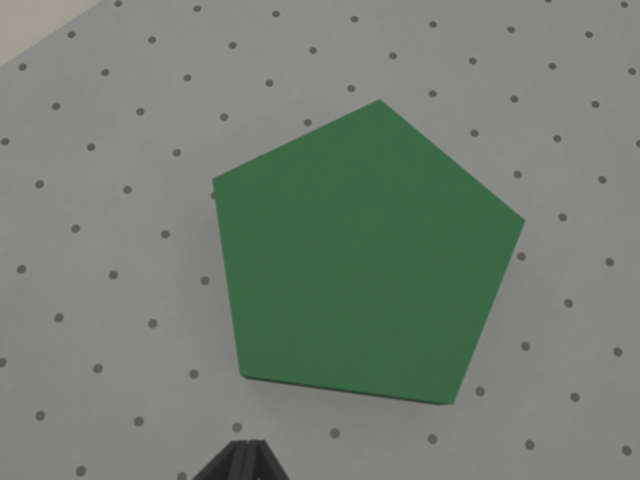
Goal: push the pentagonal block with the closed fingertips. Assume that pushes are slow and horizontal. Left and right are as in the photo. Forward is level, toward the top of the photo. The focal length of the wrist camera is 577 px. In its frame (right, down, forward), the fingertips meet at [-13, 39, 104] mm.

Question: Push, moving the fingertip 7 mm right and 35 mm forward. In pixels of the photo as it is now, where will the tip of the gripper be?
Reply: [289, 265]

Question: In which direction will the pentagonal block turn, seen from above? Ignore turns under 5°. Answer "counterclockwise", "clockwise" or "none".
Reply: clockwise

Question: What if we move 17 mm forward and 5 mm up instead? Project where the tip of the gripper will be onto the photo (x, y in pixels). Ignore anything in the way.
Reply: [249, 354]
